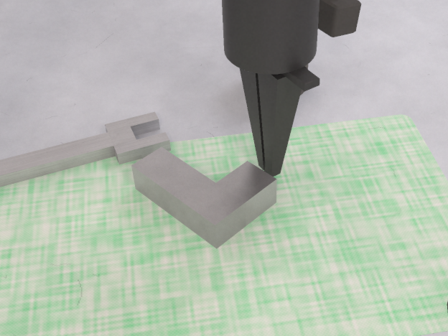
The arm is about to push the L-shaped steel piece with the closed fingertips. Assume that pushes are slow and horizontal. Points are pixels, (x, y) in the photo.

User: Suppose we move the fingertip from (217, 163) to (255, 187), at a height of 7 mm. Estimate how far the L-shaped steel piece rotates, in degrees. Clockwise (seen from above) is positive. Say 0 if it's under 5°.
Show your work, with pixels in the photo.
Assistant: In the photo, it goes mostly right.
The center of mass is at (203, 194). Projected to the push's height, it's at (204, 199).
The push's line passes above the center of mass.
Pushing right, above the center of mass, turns it clockwise.
Answer: 24
